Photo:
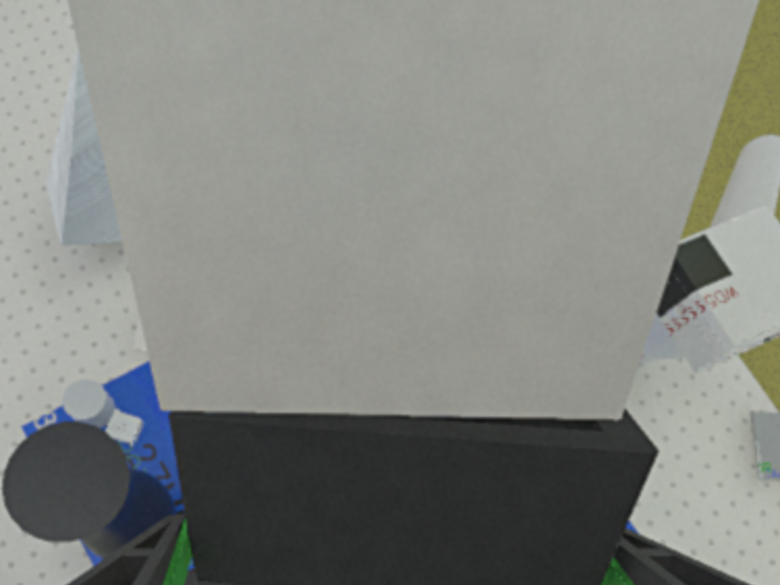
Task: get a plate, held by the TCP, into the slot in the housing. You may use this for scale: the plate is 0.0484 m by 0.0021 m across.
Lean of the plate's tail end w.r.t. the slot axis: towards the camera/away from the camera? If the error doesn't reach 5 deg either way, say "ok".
ok

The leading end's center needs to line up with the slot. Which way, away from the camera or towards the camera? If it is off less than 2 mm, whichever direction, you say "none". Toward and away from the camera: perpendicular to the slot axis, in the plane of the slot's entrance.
Away

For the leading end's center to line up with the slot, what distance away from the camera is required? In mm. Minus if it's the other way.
12.2

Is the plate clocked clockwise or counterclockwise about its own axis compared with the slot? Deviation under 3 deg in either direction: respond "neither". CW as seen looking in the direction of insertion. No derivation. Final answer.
neither

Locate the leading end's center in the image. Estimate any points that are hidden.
[376, 411]

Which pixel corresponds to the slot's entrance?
[399, 411]

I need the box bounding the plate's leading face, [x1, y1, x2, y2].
[161, 403, 620, 420]

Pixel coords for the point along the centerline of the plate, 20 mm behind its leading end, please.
[383, 199]

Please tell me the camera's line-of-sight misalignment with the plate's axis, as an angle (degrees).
64

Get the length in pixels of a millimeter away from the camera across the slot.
3.2

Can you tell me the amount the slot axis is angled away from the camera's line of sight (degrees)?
65

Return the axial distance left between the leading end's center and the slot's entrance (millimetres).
5.4

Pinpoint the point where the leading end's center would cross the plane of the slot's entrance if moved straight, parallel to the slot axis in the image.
[373, 454]
